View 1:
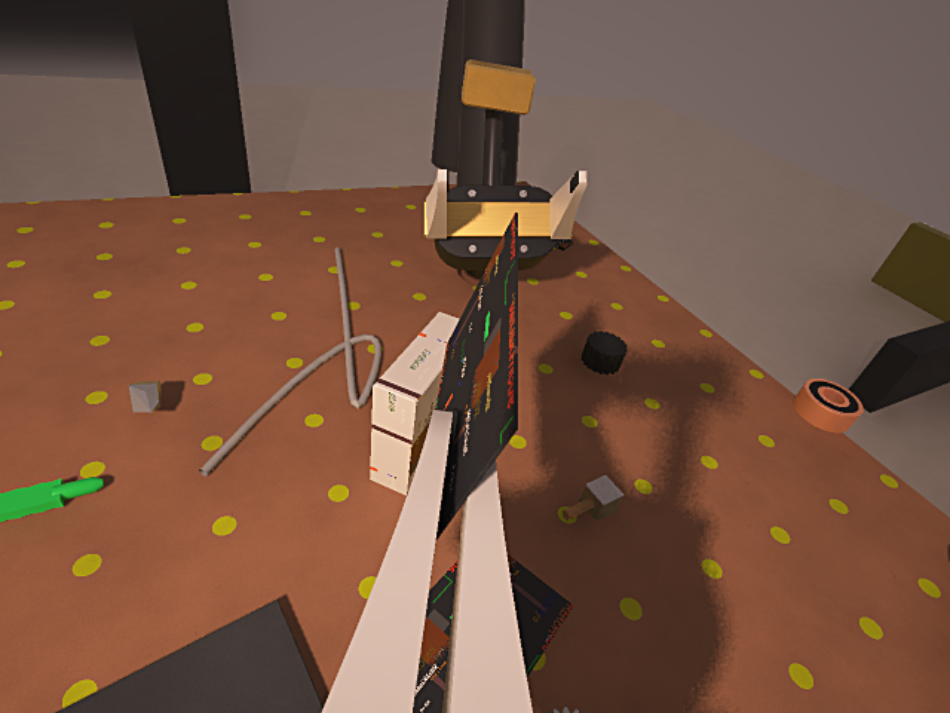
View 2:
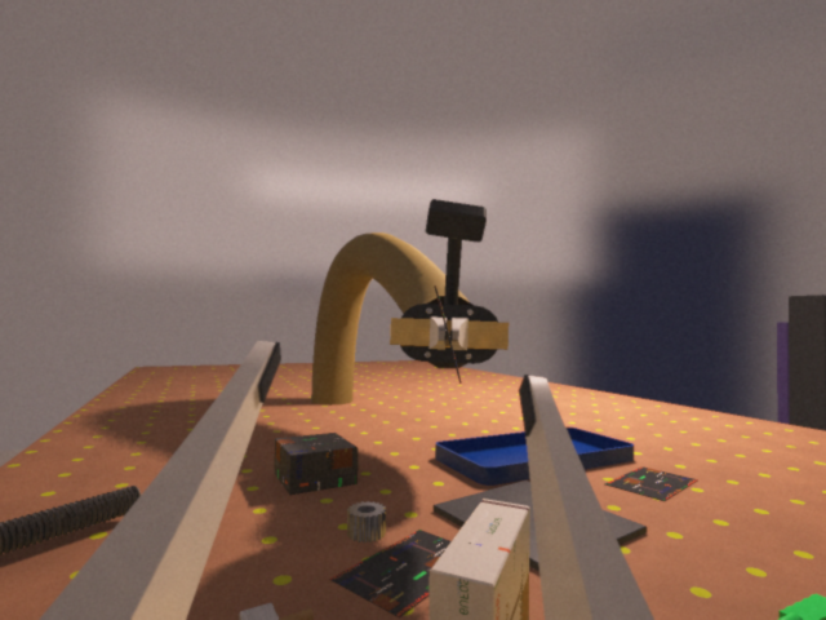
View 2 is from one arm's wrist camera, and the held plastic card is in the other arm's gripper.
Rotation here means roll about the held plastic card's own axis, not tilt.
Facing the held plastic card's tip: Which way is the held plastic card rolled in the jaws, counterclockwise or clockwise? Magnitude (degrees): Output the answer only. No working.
counterclockwise, 17°
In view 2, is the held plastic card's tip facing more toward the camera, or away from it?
toward
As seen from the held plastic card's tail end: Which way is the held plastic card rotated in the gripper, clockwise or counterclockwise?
clockwise
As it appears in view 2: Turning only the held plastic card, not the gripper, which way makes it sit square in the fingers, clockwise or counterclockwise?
clockwise
